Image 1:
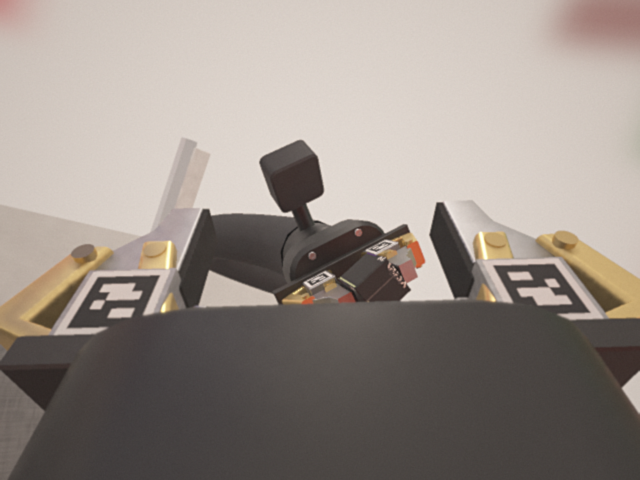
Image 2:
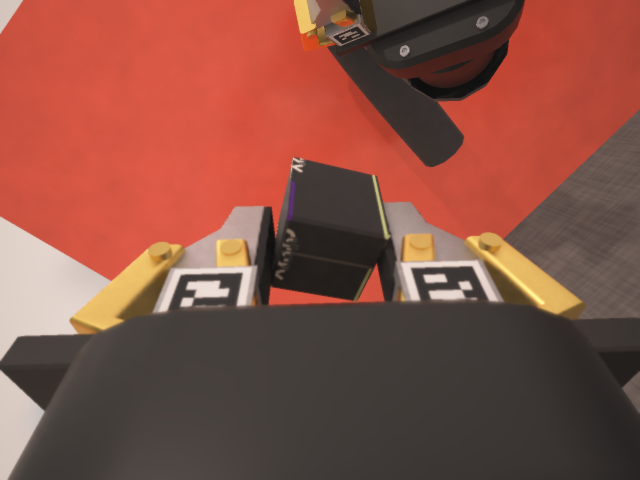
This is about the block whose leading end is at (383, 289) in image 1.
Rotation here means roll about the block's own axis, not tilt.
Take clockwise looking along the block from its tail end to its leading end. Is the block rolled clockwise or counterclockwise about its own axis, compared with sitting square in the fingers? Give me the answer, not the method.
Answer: Clockwise
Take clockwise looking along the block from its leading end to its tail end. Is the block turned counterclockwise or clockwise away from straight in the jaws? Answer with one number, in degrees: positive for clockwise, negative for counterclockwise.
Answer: -16
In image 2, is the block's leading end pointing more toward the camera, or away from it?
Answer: Away
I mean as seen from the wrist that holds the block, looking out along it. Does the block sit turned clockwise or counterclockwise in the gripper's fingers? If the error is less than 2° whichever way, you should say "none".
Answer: Clockwise
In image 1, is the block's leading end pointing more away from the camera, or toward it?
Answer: Toward
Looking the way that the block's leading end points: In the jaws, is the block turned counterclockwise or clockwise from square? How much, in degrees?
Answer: 16° clockwise
